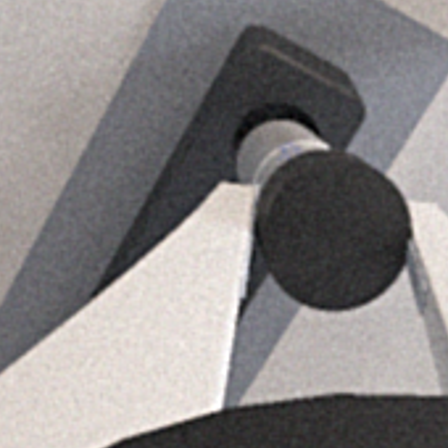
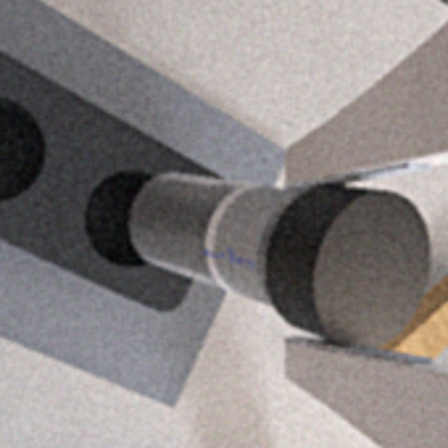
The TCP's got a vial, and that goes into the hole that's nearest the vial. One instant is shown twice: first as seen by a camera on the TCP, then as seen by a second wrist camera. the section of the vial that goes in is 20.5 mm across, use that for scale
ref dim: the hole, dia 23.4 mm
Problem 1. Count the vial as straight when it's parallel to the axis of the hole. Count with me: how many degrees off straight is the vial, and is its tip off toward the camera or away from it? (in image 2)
10 degrees, toward the camera.
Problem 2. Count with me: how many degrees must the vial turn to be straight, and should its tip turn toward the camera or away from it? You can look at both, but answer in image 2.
10 degrees, away from the camera.
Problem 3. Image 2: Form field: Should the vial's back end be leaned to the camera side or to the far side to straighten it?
The back end should be leaned 10° to the camera side.
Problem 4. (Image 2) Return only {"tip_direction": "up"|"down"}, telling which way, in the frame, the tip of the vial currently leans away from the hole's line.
{"tip_direction": "up"}
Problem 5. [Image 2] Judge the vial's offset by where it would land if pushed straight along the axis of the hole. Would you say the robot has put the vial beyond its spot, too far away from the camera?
Yes
